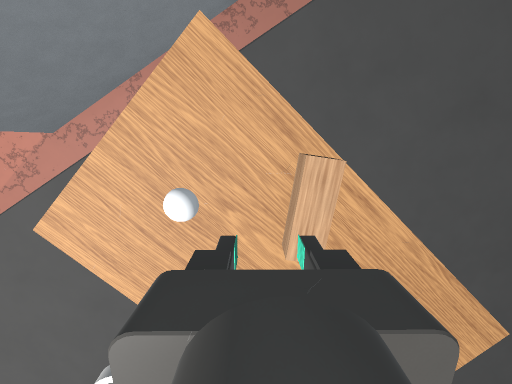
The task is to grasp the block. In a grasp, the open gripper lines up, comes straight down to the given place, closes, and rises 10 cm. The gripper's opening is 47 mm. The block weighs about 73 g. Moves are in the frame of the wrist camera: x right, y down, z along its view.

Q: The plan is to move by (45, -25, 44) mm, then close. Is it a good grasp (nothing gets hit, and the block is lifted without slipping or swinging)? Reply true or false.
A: true

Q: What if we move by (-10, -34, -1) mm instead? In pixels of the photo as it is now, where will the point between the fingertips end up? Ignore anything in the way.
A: (254, 202)

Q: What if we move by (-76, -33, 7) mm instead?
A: (173, 203)

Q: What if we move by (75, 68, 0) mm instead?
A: (363, 333)

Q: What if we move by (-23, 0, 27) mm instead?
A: (240, 238)

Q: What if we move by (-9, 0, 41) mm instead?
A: (255, 235)

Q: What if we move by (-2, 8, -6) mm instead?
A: (265, 258)

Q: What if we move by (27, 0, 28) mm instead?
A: (295, 238)

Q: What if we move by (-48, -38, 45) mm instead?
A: (216, 196)
